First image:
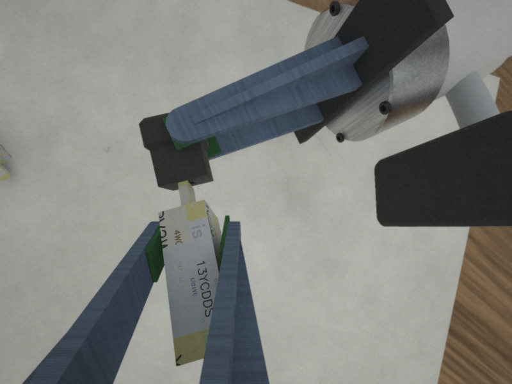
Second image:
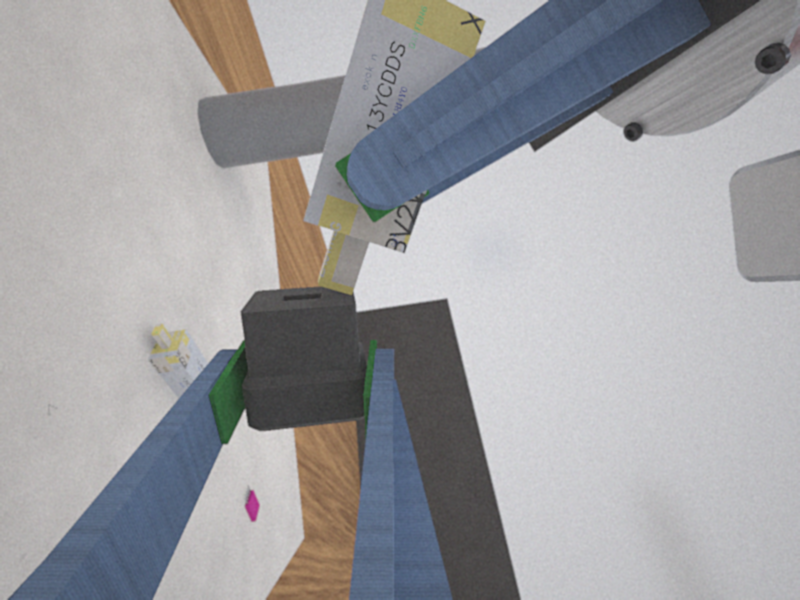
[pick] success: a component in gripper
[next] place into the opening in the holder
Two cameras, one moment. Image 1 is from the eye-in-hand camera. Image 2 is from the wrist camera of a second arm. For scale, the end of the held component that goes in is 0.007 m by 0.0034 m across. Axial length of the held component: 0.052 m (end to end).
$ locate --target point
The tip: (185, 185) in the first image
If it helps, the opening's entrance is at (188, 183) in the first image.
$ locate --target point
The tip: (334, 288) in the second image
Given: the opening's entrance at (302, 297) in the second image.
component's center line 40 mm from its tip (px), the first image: (206, 304)
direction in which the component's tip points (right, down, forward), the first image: [-0.26, -0.88, 0.41]
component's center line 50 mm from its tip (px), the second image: (418, 24)
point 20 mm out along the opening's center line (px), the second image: (291, 193)
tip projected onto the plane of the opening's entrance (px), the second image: (335, 294)
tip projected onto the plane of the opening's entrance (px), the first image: (185, 181)
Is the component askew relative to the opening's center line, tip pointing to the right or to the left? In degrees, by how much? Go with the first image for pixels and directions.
right, 2.9°
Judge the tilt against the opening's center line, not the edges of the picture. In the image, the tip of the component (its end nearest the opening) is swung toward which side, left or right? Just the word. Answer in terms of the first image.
right
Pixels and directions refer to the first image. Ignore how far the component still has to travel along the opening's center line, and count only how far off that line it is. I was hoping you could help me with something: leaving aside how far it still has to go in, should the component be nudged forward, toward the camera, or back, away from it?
back
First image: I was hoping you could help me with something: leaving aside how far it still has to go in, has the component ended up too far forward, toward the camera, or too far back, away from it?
forward
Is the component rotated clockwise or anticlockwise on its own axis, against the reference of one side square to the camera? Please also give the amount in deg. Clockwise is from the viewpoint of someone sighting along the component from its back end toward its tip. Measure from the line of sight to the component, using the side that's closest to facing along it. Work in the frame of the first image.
anticlockwise, 14.4°
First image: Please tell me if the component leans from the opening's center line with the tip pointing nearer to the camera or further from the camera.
further
